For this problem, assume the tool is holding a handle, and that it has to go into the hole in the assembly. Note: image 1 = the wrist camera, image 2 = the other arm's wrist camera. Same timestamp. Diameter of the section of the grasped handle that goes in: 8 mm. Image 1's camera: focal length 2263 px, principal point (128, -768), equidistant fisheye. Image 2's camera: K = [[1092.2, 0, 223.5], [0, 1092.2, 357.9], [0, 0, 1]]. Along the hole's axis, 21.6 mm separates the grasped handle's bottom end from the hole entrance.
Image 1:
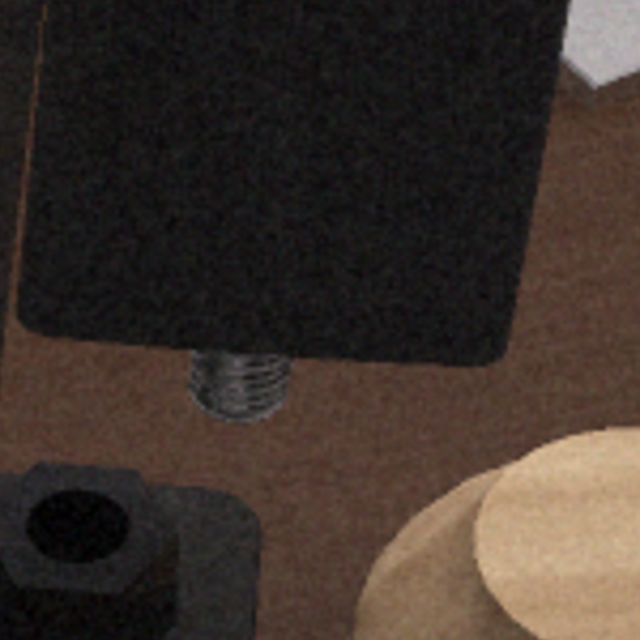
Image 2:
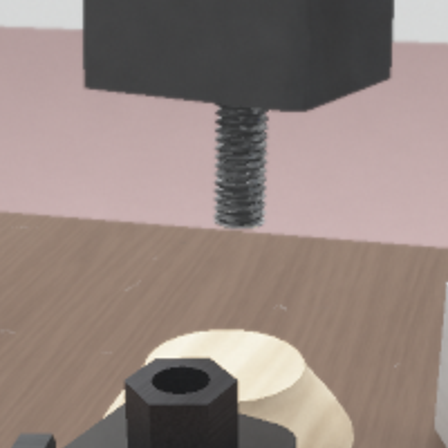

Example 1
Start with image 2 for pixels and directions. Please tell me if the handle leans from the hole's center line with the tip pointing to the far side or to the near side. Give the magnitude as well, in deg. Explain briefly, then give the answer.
Tip at (239, 222)
20 mm back along its center line: (242, 88)
If it were straight, that would be at (238, 89)
The difference has a component of 1.8 px to the far side
At about 1.62 px/mm, that's 1.8 / 1.62 = 1.1 mm
Its tail end leans asin(1.1 / 20) = 3° that way, so its tip points to the near side
Answer: near side, 3 degrees

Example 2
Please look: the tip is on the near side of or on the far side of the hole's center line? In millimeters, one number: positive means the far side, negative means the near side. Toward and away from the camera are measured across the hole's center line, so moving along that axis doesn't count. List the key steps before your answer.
Image 2: tip at (239, 222), hole at (180, 380)
Image 1: tip at (236, 391), hole at (77, 526)
Let g be the gap along the axis, d the offset away from image 2's camera, and s the offset to the right in image 2
s ≈ 9.3 mm
In image 2 it looks 23.4 mm out along the axis: 0.88 g + 0.47 d - 0.01 s = 23.4
In image 1 it looks 12.5 mm across the axis (right is positive): 0.91 d + 0.42 s = 12.5
Solving: g = 21.7 mm, d = 9.4 mm
Answer: 9.4
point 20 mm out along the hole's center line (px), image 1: (76, 368)
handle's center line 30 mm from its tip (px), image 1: (277, 103)
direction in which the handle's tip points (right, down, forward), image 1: [-0.07, 0.96, 0.28]
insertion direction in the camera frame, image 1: [-0.01, 0.96, 0.28]
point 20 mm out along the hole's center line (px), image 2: (176, 256)
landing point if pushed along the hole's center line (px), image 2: (240, 351)
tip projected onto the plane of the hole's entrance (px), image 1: (227, 561)
